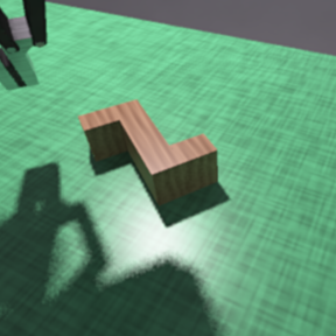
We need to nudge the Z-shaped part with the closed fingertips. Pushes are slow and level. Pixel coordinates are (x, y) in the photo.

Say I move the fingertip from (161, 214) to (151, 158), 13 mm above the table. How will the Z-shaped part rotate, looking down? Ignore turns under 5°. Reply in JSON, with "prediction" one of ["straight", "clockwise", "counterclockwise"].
{"prediction": "straight"}

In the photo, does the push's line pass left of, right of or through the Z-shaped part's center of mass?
Through it

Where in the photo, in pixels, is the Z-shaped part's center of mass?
(146, 148)

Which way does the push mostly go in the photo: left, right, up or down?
up
